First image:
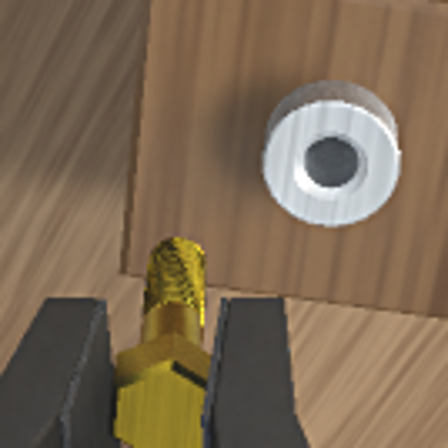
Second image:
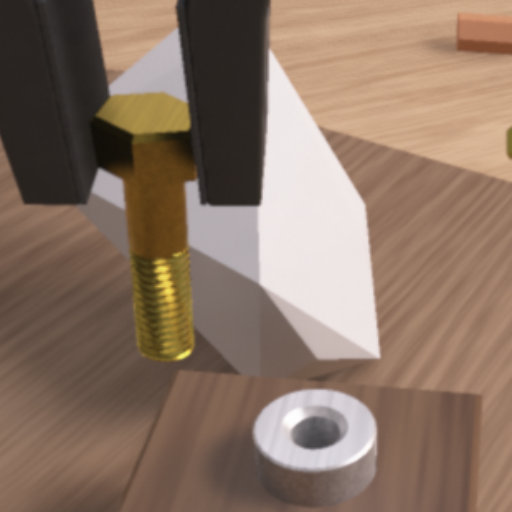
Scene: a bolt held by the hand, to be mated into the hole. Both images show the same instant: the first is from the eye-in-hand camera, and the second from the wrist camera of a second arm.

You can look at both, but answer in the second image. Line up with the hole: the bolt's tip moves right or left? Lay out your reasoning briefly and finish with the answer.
Tip at (166, 346), hole at (315, 427)
Gap along the axis ≈ 20.7 mm
Pushed straight in, it lands at (183, 449)
Its miss has a component of 132.8 px left
Scale that way ≈ 6.31 px/mm
Offset = 132.8 / 6.31 = 21.0 mm
=> right
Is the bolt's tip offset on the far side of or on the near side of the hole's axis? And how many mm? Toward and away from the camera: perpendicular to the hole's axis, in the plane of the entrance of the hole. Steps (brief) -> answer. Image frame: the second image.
The second image: tip at (166, 346), hole at (315, 427)
The first image: tip at (177, 261), hole at (330, 166)
Let g be the gap along the axis, d the offset away from the second image's camera, and s the offset to the right in the second image
s ≈ -21.1 mm
In the second image it looks 12.9 mm out along the axis: 0.74 g + 0.67 d + 0.06 s = 12.9
In the first image it looks 13.3 mm out along the axis: 0.42 g - 0.9 d - 0.13 s = 13.3
Solving: g = 20.9 mm, d = -2.0 mm
=> near side, 2.0 mm
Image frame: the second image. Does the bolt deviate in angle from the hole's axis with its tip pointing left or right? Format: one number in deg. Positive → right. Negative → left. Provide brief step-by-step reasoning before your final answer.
Tip at (166, 346)
30 mm back along its center line: (152, 159)
If it were straight, that would be at (133, 159)
The difference has a component of 19.1 px right
At about 8.3 px/mm, that's 19.1 / 8.3 = 2.3 mm
Its back end leans asin(2.3 / 30) = 4° that way, so its tip points left
=> -4
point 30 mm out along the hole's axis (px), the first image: (328, 266)
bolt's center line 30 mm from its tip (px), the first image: (168, 385)
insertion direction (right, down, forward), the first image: [0.03, -0.47, 0.88]
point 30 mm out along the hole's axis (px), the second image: (307, 276)
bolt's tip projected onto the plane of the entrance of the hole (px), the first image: (192, 194)
